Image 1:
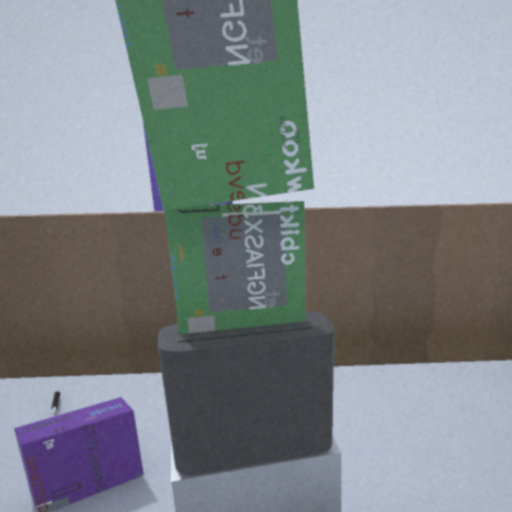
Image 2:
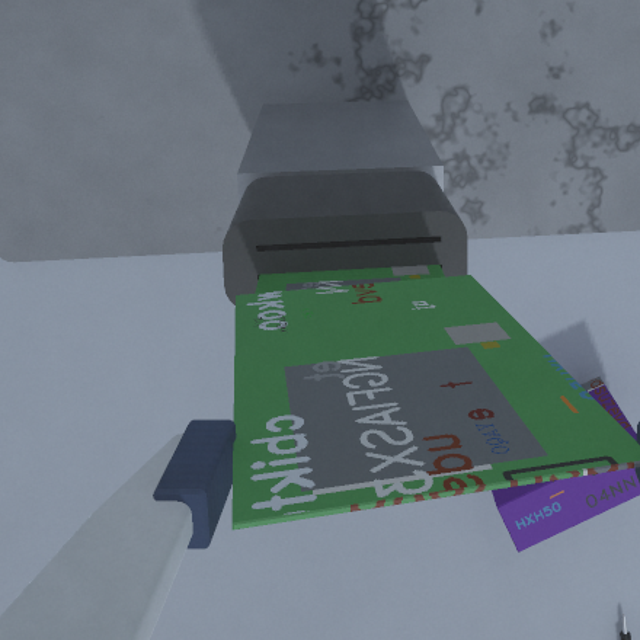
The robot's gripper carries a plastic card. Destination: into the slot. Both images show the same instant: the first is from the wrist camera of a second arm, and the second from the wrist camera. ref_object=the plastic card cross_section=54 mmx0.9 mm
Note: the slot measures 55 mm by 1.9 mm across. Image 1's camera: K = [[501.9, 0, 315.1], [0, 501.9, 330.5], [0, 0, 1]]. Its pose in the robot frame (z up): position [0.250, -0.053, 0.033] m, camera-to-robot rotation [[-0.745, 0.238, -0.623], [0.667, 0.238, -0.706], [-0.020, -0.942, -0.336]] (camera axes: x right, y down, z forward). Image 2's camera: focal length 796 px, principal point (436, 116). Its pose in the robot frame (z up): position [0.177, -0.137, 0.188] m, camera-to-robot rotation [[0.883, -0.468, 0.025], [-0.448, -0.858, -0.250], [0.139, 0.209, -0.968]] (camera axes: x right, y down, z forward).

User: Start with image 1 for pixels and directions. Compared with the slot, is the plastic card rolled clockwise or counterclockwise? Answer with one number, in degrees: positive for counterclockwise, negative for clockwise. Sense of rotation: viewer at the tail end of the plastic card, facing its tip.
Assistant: 0
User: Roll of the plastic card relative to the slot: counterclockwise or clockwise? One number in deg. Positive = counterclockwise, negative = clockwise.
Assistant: 0
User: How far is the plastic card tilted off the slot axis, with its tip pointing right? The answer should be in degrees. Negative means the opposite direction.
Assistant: +6
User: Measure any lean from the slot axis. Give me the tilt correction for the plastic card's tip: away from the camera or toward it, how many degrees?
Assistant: Toward the camera, 3°
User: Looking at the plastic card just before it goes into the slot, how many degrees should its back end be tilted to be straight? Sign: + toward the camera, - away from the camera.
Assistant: -3°
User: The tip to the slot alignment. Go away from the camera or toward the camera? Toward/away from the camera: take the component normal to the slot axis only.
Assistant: Away
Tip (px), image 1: (241, 199)
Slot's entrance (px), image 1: (247, 334)
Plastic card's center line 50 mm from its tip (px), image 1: (215, 37)
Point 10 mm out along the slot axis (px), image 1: (245, 312)
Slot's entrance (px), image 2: (350, 243)
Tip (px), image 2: (357, 286)
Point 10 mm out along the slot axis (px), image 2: (351, 254)
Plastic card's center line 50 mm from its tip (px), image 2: (400, 375)
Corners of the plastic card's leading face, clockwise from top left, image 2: (241, 294), (465, 275), (465, 278), (242, 298)
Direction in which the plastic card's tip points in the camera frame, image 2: [-0.24, -0.09, 0.97]
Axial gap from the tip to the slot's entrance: 55.6 mm
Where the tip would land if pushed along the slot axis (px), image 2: (349, 221)
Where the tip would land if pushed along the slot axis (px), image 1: (249, 341)
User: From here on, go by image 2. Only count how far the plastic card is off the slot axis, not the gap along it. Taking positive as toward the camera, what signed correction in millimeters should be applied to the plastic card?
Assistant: -6.8 mm
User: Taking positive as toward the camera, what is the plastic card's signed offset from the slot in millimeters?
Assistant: +6.8 mm
